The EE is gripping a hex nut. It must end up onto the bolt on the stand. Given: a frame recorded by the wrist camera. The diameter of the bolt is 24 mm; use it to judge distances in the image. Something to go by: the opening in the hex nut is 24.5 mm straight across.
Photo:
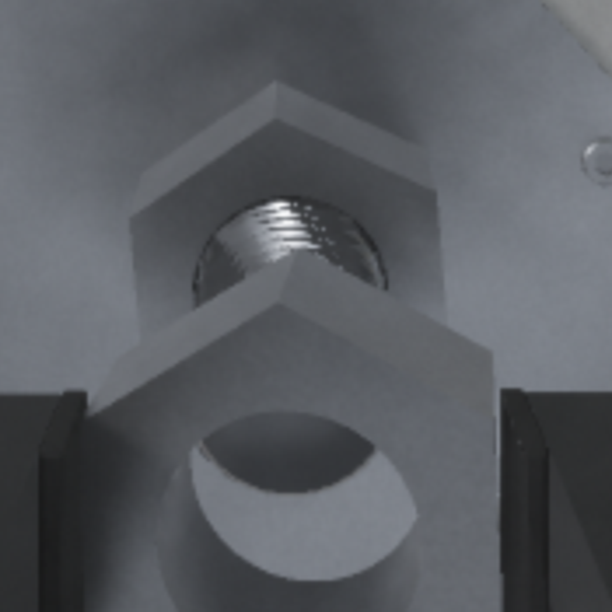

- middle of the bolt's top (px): [291, 395]
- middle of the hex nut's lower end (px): [308, 461]
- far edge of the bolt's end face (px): [292, 493]
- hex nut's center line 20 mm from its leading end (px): [288, 542]
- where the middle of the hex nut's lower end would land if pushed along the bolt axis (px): [307, 422]
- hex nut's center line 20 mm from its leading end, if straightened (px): [311, 556]
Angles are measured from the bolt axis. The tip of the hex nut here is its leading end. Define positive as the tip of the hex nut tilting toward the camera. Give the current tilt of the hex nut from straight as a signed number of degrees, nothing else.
-4
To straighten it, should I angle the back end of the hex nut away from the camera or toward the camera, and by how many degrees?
Away from the camera, 4 degrees
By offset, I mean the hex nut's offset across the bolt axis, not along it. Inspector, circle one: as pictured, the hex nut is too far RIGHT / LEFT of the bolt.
Right
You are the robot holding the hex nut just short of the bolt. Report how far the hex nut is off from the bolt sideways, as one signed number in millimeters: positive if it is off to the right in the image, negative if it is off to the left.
+1.7 mm
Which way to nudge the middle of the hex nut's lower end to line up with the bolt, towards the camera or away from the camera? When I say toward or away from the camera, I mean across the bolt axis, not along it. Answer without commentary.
towards
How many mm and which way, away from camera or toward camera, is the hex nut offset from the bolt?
3.0 mm away from the camera.
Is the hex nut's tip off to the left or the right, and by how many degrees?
The right, 6°
